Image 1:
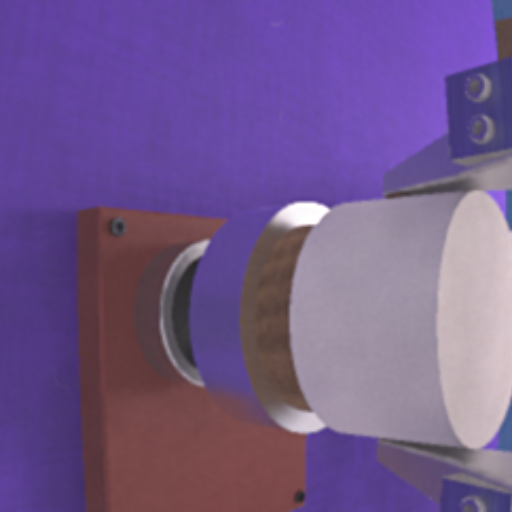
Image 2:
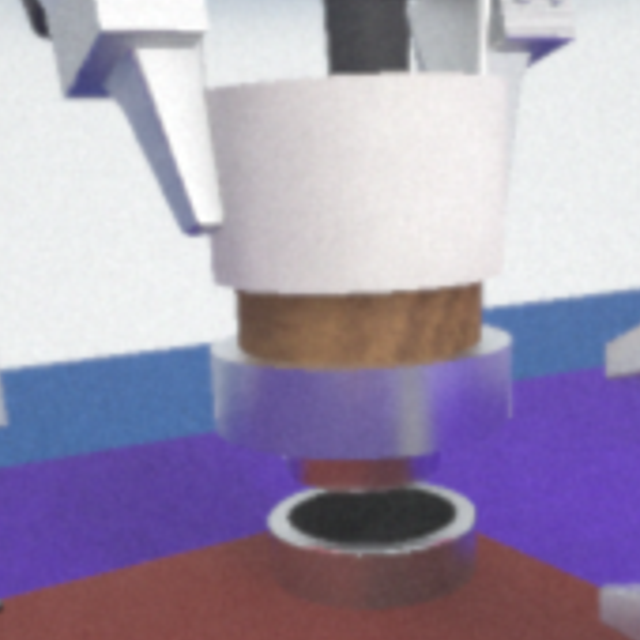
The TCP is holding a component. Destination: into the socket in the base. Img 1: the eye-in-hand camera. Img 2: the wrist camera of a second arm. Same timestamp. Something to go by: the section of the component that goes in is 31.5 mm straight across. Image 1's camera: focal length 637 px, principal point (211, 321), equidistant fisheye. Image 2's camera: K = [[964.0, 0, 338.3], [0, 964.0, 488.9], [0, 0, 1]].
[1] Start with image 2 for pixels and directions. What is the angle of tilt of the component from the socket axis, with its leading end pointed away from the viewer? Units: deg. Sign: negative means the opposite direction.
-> 0
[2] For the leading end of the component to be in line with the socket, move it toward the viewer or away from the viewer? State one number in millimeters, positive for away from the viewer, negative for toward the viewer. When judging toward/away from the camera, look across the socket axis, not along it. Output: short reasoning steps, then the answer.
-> Image 2: leading end at (363, 468), socket at (372, 512)
Image 1: leading end at (237, 317), socket at (216, 313)
Let g be the gap along the axis, d the offset away from image 2's camera, and s the offset to the right in image 2
s ≈ -1.4 mm
In image 2 it looks 8.9 mm out along the axis: 0.94 g + 0.35 d = 8.9
In image 1 it looks 5.8 mm out along the axis: 0.73 g - 0.6 d + 0.34 s = 5.8
Solving: g = 9.2 mm, d = 0.7 mm
Final answer: -0.7
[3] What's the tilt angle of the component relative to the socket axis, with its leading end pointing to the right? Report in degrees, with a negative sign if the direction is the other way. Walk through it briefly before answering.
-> Leading end at (363, 468)
50 mm back along its center line: (355, 213)
If it were straight, that would be at (353, 213)
The difference has a component of 2.4 px to the right
At about 5.36 px/mm, that's 2.4 / 5.36 = 0.4 mm
Its rear end leans asin(0.4 / 50) = 0° that way
Final answer: 0
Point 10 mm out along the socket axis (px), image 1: (242, 313)
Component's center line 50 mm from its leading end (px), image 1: (399, 318)
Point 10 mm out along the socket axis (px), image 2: (370, 466)
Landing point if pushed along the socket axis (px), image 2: (365, 511)
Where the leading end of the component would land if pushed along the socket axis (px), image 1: (213, 316)
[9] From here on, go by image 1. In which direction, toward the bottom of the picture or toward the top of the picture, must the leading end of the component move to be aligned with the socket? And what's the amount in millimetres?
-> Up, 0.9 mm
